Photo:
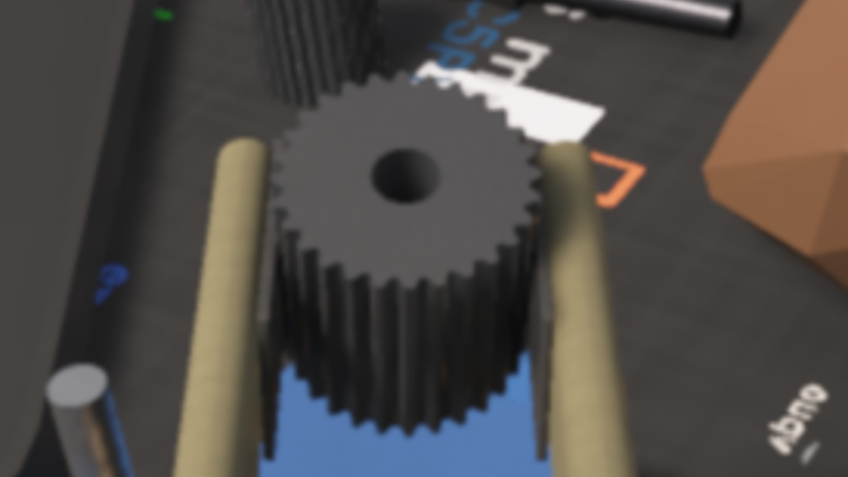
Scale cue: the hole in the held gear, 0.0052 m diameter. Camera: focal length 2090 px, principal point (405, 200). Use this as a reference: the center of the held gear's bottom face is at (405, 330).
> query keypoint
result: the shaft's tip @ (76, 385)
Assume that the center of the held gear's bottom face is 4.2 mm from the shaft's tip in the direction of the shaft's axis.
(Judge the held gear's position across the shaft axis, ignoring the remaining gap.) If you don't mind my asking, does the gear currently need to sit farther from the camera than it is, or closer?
farther
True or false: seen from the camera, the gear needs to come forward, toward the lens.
False
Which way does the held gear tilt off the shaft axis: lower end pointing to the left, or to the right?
Left
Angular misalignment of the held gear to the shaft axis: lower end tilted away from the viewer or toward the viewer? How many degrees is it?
17 deg away
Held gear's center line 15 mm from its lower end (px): (405, 224)
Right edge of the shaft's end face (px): (105, 379)
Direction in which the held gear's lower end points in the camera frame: [0.00, 0.59, 0.81]
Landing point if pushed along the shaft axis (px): (411, 368)
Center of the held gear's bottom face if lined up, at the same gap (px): (66, 349)
